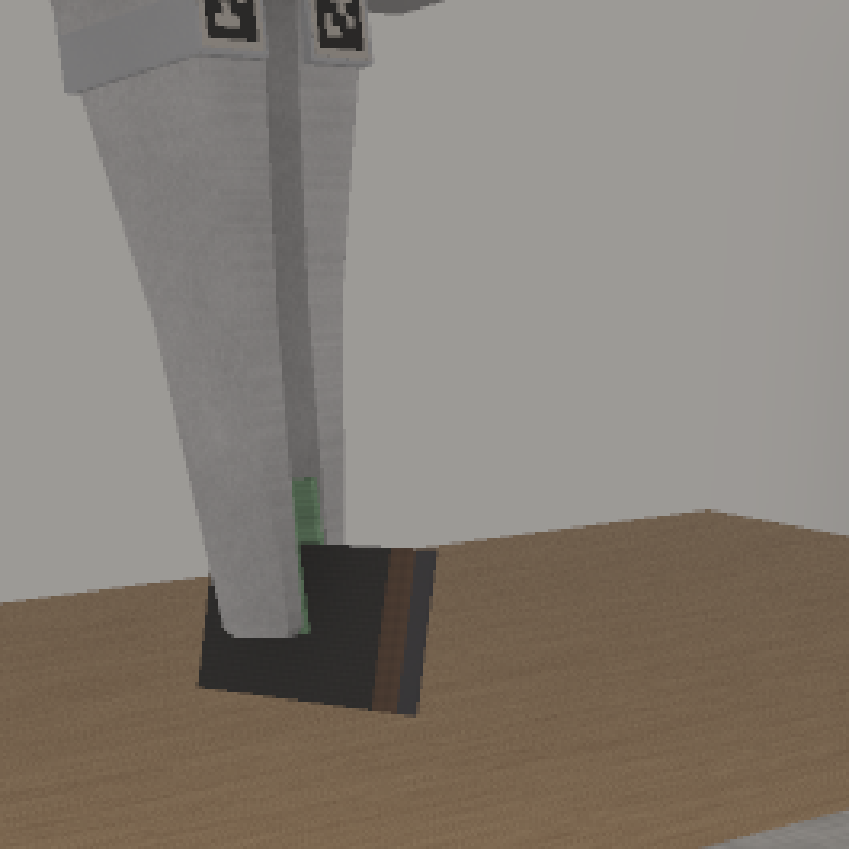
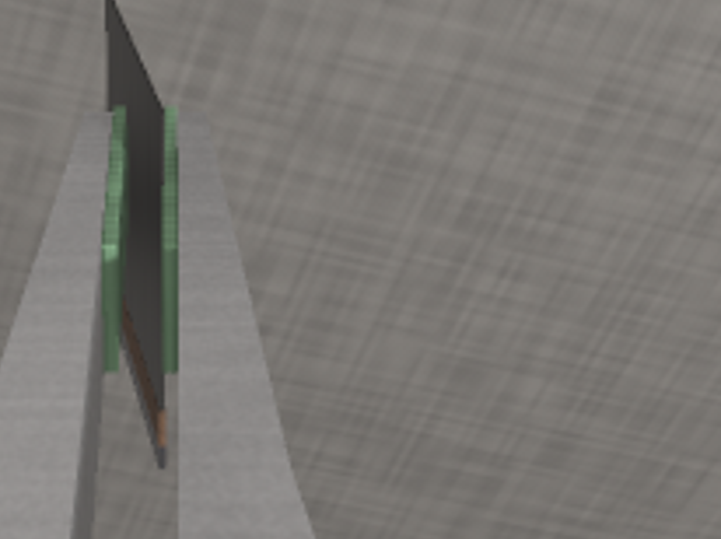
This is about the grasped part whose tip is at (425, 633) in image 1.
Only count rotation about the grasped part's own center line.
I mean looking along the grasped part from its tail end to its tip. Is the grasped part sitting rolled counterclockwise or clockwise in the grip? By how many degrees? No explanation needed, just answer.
16 degrees counterclockwise
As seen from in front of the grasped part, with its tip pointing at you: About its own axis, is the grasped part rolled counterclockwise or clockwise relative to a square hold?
clockwise
